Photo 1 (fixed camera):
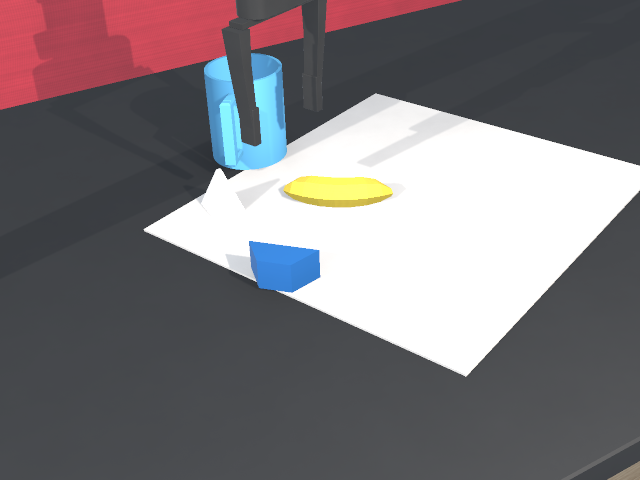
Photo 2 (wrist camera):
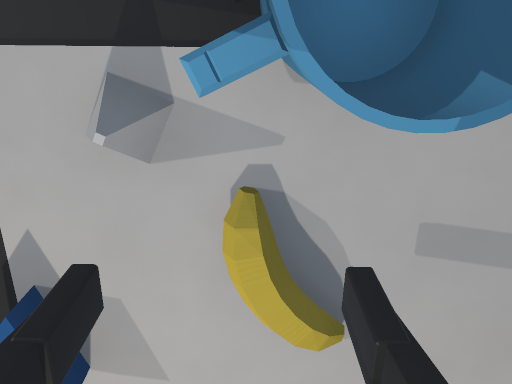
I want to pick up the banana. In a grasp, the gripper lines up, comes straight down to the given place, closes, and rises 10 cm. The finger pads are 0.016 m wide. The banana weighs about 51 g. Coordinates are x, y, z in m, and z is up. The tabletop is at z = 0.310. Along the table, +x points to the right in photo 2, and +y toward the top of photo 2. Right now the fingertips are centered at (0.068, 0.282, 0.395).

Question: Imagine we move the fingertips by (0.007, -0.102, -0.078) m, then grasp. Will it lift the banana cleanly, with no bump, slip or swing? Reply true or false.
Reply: false

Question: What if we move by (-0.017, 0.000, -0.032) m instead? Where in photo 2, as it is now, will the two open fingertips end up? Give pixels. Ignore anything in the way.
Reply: (87, 244) and (287, 246)

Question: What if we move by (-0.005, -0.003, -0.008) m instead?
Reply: (96, 281) and (323, 283)

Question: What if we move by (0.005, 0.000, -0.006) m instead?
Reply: (121, 278) and (354, 280)

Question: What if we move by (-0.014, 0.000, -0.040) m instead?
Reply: (102, 235) and (293, 237)
